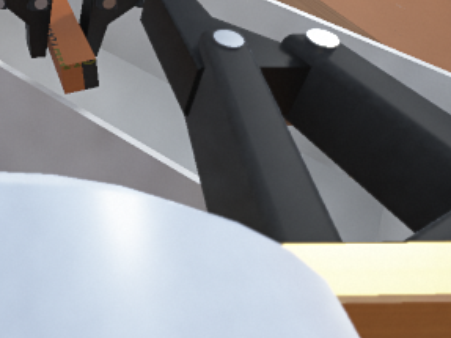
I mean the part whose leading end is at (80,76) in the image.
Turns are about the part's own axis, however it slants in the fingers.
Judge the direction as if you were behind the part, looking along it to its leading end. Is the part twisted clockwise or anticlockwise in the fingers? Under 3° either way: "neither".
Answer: clockwise
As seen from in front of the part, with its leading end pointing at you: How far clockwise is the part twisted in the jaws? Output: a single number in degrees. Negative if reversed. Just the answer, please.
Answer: -14
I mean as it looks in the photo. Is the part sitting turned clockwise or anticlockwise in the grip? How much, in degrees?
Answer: anticlockwise, 14°
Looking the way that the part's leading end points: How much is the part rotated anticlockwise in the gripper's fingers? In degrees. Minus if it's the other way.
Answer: -14
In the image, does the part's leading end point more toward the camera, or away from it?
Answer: toward
